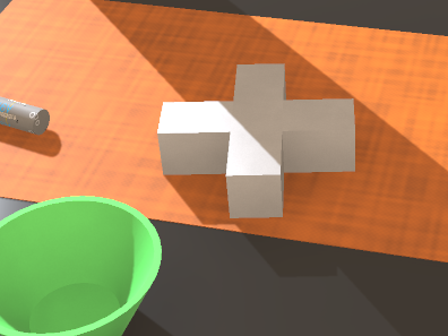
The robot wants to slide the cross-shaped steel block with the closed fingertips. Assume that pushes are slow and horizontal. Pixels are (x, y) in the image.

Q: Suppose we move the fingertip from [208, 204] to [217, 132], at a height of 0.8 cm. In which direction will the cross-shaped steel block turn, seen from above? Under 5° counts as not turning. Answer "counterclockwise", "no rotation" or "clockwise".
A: clockwise
